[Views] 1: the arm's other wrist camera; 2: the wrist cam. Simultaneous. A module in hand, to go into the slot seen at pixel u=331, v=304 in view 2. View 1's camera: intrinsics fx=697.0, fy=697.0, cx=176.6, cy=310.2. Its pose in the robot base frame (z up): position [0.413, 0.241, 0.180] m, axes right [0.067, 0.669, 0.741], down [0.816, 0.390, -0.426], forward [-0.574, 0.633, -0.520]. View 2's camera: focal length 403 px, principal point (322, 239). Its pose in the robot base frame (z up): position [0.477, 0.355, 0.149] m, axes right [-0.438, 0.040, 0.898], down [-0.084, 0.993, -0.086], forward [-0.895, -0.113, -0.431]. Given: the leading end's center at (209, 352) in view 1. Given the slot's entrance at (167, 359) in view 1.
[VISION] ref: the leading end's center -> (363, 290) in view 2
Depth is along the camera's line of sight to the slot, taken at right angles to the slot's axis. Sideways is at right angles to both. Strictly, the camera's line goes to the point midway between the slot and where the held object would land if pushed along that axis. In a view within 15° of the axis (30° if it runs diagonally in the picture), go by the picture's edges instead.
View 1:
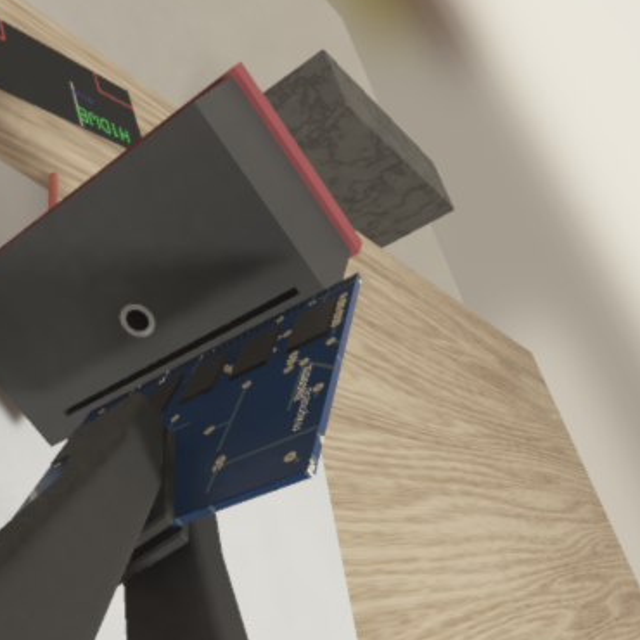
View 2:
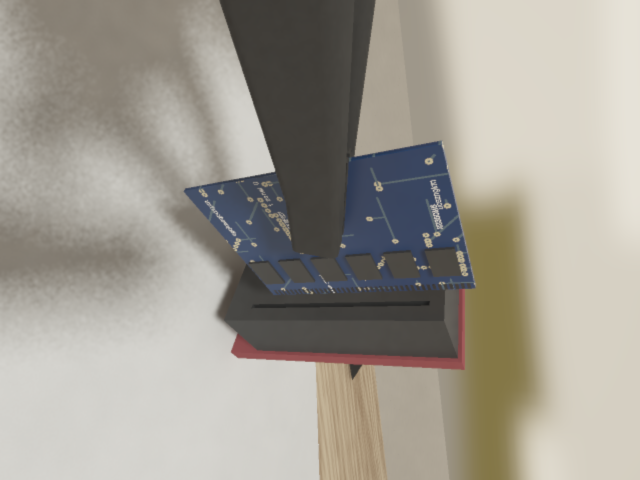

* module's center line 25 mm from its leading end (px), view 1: (176, 411)
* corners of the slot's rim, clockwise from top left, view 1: (65, 409), (289, 289), (294, 296), (70, 414)
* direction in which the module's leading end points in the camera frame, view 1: [0.32, -0.46, 0.83]
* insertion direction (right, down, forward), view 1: [0.32, -0.46, 0.83]
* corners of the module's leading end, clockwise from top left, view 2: (278, 291), (469, 285), (469, 289), (277, 295)
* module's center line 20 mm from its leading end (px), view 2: (346, 261)
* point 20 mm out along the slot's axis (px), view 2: (313, 279)
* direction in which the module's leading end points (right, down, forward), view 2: [0.39, 0.63, 0.68]
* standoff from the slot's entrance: 11 mm
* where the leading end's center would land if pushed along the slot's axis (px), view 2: (371, 304)
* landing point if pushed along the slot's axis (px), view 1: (220, 331)
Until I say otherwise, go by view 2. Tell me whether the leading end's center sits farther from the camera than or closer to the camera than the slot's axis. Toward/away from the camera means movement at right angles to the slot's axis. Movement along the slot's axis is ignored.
closer
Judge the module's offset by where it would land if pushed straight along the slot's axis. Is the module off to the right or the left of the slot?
It's off to the right.
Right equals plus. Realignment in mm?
-15 mm
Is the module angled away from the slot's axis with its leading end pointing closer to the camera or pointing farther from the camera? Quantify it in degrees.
0 deg
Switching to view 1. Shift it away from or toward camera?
Away
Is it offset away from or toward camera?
Toward
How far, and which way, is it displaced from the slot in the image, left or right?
8 mm right
